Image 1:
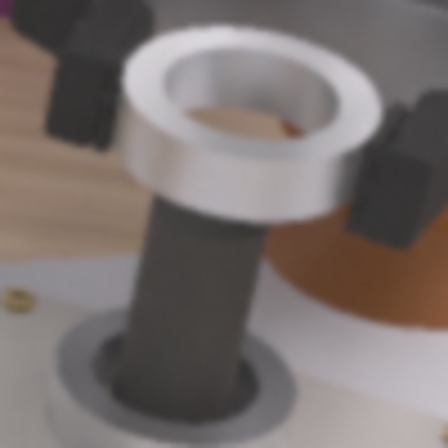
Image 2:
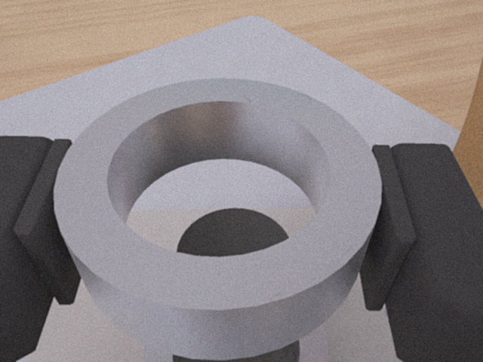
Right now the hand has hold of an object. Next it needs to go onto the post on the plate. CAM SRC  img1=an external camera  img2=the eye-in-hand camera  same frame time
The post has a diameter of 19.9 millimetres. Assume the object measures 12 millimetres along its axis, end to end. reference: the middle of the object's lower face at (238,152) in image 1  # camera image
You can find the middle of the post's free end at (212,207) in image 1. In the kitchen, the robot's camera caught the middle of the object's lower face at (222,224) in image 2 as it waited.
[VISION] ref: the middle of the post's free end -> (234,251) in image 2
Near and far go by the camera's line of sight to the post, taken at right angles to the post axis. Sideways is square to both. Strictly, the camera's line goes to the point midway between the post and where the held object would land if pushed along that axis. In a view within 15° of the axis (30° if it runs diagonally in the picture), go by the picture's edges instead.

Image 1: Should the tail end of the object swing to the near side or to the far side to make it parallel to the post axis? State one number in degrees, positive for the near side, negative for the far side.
0

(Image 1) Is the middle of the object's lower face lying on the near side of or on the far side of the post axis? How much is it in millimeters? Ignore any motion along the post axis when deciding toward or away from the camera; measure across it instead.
Far side, 2 mm

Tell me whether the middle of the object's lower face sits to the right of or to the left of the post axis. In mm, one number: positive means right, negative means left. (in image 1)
2
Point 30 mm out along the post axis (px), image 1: (244,58)
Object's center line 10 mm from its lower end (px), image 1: (249,103)
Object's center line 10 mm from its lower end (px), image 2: (220,176)
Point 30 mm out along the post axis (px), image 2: (232,107)
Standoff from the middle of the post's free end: 10 mm
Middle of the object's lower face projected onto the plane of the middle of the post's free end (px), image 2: (224,264)
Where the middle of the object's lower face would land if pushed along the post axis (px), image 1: (226,203)
